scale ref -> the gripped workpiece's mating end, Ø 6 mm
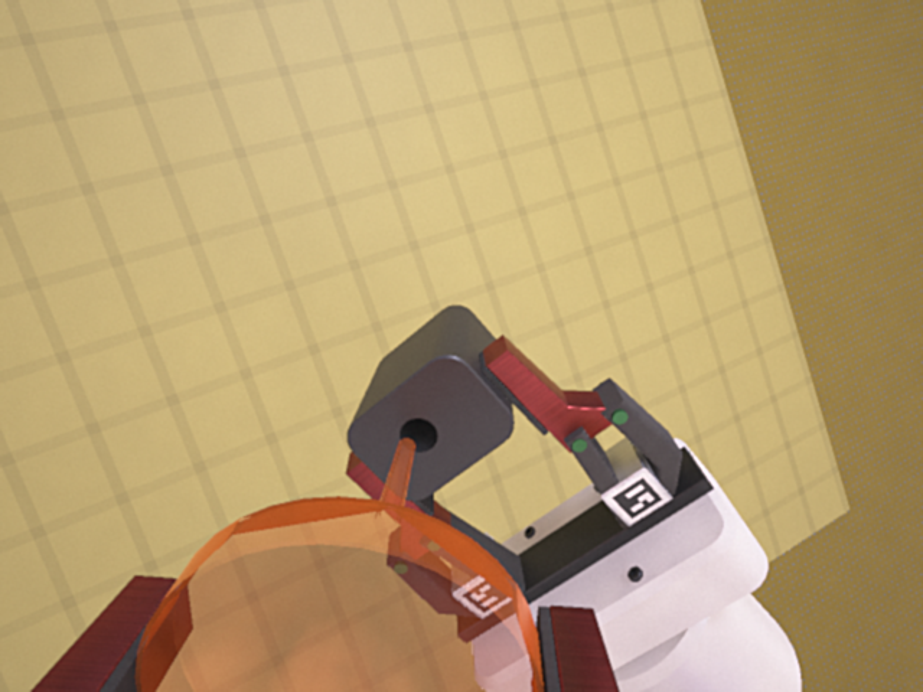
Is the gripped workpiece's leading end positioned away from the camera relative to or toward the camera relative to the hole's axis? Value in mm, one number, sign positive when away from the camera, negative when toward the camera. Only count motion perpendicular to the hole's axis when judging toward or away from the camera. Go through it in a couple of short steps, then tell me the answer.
Leading end at (406, 445), hole at (418, 435)
Gap along the axis ≈ 6.1 mm
Pushed straight in, it lands at (409, 435)
Its miss has a component of 2.0 px away from the camera
Scale that way ≈ 3.03 px/mm
Offset = 2.0 / 3.03 = 0.7 mm
Final answer: 0.7

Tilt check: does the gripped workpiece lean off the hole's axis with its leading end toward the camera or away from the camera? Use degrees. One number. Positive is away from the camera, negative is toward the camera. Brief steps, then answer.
Leading end at (406, 445)
50 mm back along its center line: (374, 570)
If it were straight, that would be at (374, 570)
The difference has a component of 0.0 px away from the camera
At about 4.0 px/mm, that's 0.0 / 4.0 = 0.0 mm
Its tail end leans asin(0.0 / 50) = 0° that way
Final answer: 0

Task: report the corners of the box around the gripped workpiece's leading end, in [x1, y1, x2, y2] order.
[398, 438, 415, 453]

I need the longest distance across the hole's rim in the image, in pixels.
39 px

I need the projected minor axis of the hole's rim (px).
34 px

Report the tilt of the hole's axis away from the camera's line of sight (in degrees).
29 degrees
